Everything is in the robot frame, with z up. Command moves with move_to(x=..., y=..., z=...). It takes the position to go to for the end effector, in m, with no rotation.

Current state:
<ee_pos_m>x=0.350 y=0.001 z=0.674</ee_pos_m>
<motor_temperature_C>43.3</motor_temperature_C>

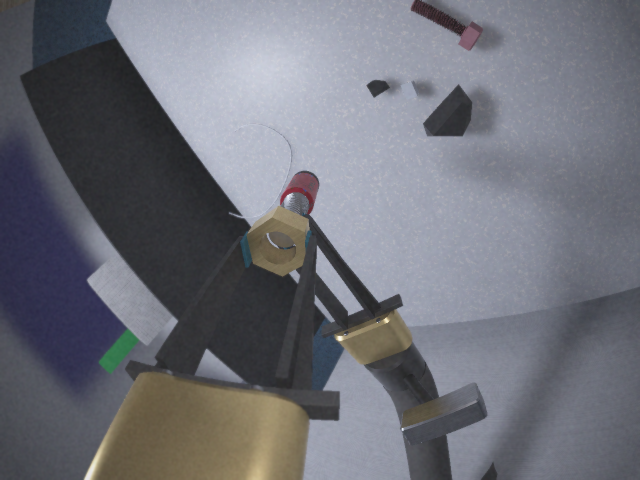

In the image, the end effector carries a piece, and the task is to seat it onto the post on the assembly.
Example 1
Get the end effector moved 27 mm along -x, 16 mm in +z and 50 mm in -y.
move_to(x=0.323, y=-0.049, z=0.690)
